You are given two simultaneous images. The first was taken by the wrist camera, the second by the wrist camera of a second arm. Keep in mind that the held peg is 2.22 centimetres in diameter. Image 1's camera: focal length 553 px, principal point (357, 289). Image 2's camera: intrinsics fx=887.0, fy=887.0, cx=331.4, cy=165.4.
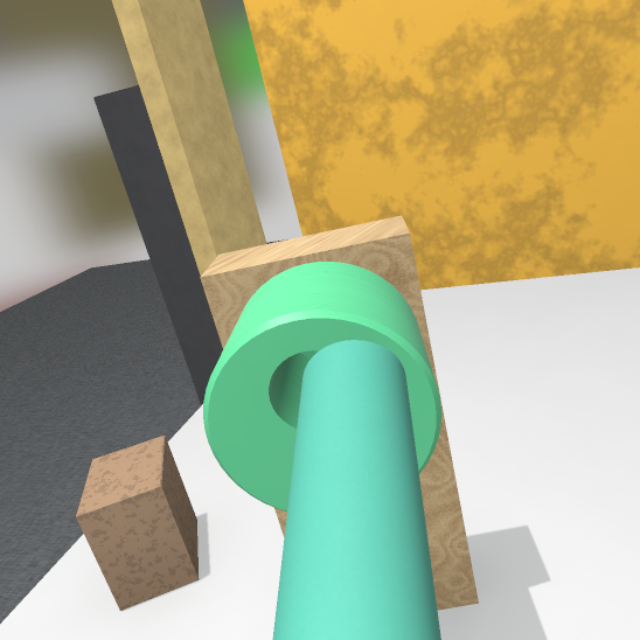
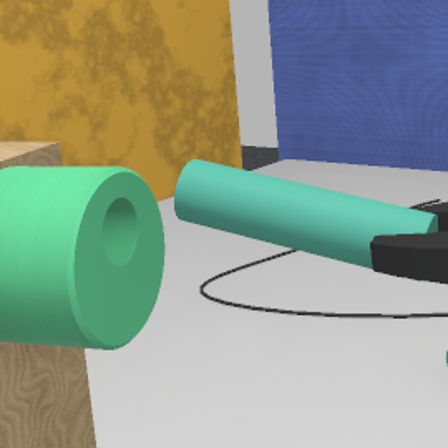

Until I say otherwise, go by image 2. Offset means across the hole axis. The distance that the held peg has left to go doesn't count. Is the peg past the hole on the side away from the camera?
Yes

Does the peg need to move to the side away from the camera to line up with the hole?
No

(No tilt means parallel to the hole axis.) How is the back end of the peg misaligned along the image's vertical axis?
Tilted down

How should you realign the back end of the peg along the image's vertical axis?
Tilt it up

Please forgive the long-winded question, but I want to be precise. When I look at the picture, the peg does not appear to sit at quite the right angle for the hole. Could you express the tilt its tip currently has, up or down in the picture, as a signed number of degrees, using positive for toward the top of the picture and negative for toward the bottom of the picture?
+12°

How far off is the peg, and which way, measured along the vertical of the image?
15 mm toward the top

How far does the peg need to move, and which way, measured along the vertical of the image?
15 mm toward the bottom

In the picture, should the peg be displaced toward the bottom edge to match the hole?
Yes
